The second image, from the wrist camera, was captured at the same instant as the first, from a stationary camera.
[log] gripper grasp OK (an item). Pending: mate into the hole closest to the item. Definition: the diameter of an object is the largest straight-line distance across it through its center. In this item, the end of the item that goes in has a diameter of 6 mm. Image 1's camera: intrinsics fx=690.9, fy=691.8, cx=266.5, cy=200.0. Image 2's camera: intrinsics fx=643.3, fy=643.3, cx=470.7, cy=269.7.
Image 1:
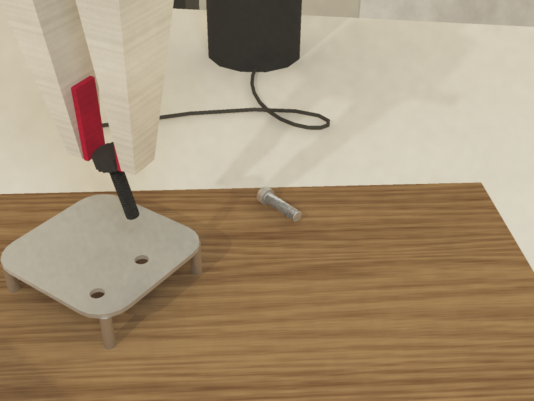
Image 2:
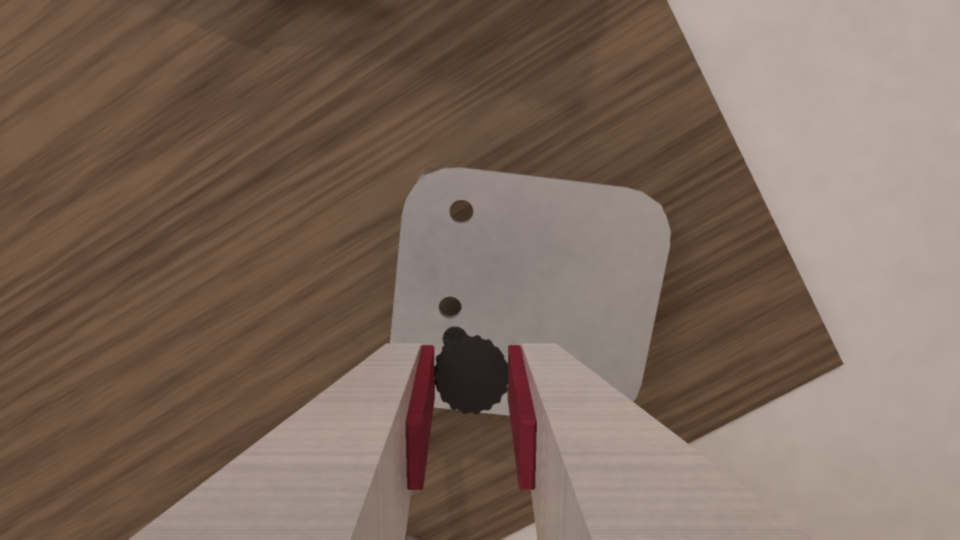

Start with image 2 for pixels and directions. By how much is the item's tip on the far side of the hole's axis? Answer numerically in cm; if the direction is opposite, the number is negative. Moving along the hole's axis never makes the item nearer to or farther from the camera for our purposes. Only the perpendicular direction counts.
-0.03

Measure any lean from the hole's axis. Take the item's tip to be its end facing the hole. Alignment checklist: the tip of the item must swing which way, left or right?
right

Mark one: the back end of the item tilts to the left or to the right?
right

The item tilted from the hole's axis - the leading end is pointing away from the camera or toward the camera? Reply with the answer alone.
Away

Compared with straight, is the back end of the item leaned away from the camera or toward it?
Toward the camera

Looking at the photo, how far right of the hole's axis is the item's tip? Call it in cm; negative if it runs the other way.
+0.18
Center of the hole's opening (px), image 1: [141, 259]
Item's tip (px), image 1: [132, 215]
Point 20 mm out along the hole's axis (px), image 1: [137, 222]
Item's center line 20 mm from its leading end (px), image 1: [118, 177]
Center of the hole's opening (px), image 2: [450, 307]
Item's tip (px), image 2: [454, 337]
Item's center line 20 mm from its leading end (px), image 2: [464, 359]
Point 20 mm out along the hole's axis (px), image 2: [447, 333]
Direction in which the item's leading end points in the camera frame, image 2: [-0.13, -0.13, 0.98]
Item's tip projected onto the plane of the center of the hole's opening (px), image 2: [456, 307]
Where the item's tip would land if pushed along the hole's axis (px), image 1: [138, 258]
